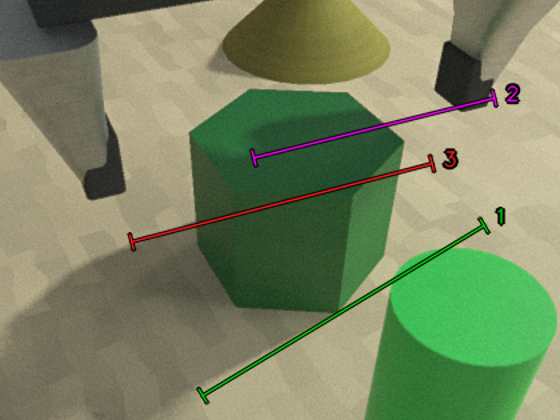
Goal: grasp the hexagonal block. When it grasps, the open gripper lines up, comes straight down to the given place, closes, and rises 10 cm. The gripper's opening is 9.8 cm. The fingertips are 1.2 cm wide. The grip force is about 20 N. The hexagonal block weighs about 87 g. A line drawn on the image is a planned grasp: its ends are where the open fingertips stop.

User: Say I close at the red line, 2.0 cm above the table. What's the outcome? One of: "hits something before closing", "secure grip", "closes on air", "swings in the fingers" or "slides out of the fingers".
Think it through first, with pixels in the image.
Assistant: Open fingertips: (131, 241) and (432, 163)
Way in: clear.
The fingers overlap it by 2.2 cm from their tips.
Width at the pads: 5.1 cm
Once gripped, the pads press on it head-on.
Weight: about 87 g
Center of mass: (292, 198), 0.0 cm horizontally from the middle of where it's gripped
The pads can hold that.
Answer: secure grip
